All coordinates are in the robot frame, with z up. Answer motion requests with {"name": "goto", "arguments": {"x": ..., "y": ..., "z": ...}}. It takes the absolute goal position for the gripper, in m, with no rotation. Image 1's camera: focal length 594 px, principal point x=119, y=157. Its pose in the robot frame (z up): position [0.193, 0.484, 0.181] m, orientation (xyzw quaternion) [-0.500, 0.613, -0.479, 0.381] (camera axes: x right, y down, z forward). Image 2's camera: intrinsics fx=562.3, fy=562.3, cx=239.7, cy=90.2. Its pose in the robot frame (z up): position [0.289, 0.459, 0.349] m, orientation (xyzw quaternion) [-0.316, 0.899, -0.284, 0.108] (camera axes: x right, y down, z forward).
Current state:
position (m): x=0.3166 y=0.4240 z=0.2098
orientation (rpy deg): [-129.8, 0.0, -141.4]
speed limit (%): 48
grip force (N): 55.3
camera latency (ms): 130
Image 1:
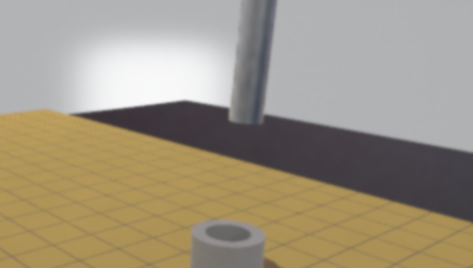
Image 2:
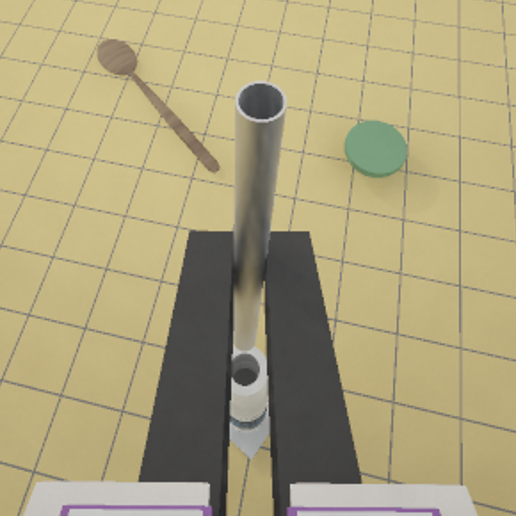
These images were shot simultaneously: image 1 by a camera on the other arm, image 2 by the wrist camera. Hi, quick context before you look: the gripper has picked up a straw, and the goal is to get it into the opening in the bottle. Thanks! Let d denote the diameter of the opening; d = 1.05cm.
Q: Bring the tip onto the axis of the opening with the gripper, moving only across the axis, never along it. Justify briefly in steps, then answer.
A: Now at x=0.3166 y=0.4240 z=0.2098
Move by x=-0.0030 y=0.0038 z=0.0000
x: 0.3166 - 0.0030 = 0.3136
y: 0.4240 + 0.0038 = 0.4278
z: 0.2098 + 0.0000 = 0.2098
Answer: {"name": "goto", "arguments": {"x": 0.3136, "y": 0.4278, "z": 0.2098}}
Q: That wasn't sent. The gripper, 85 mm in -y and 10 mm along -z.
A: {"name": "goto", "arguments": {"x": 0.3166, "y": 0.3390, "z": 0.1998}}
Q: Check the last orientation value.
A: [-129.8, 0.0, -141.4]
